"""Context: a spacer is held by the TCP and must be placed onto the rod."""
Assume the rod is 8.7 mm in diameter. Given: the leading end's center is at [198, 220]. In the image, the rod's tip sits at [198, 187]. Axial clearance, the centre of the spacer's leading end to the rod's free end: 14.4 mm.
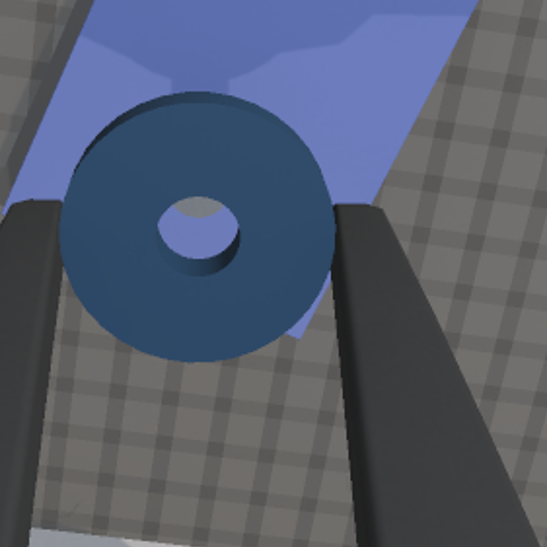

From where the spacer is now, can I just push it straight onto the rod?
Yes. It's lined up and straight, so slide it straight on.
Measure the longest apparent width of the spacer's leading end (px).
265 px
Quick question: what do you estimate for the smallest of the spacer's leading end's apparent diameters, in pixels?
249 px
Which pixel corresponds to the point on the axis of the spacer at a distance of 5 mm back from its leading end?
[198, 234]
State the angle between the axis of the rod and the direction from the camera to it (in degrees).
17 degrees
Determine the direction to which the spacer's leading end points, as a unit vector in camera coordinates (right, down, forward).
[-0.05, -0.30, 0.95]
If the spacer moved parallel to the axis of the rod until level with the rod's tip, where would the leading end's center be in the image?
[198, 186]
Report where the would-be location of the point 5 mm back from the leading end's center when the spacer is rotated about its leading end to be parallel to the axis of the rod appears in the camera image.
[198, 234]
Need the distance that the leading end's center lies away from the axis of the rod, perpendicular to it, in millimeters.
0 mm
